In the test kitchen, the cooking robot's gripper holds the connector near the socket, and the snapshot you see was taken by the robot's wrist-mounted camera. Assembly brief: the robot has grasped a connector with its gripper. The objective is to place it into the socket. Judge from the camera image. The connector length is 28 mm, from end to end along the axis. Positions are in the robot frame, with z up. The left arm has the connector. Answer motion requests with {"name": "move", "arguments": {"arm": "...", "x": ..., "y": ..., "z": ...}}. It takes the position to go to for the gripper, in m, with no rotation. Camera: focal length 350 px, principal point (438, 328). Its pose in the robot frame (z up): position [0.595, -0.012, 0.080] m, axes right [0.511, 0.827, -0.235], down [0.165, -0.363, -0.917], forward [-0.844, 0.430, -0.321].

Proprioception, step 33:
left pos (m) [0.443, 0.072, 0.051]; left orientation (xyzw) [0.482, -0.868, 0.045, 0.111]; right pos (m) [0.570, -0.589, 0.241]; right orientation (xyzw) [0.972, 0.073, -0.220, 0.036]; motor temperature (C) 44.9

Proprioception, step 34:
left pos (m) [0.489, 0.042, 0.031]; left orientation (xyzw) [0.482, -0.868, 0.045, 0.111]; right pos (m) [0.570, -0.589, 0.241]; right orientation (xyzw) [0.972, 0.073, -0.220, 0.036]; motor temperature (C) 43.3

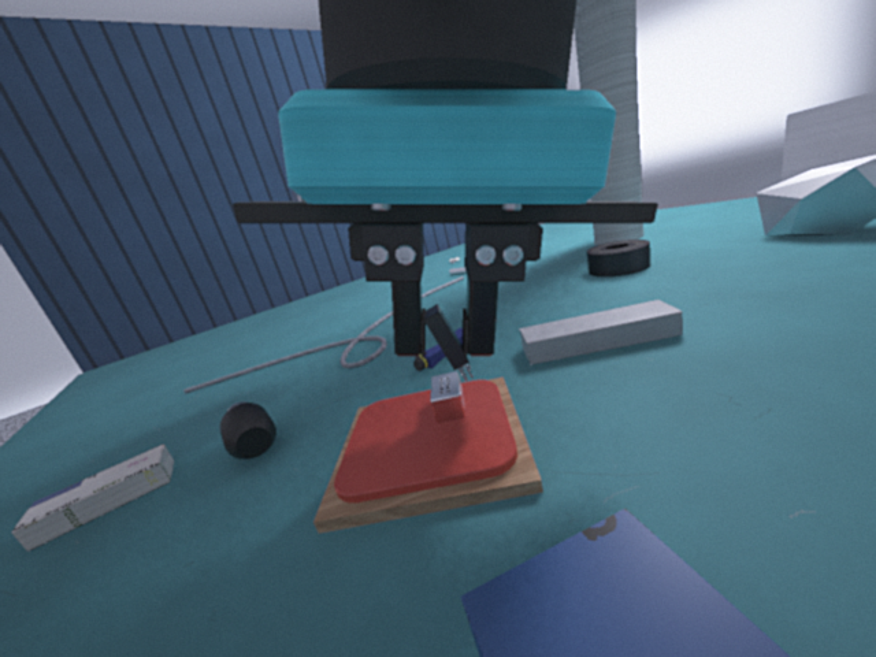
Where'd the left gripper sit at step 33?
[0.443, 0.072, 0.051]

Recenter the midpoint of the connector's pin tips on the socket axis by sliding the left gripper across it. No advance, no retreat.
{"name": "move", "arguments": {"arm": "left", "x": 0.484, "y": 0.034, "z": 0.031}}
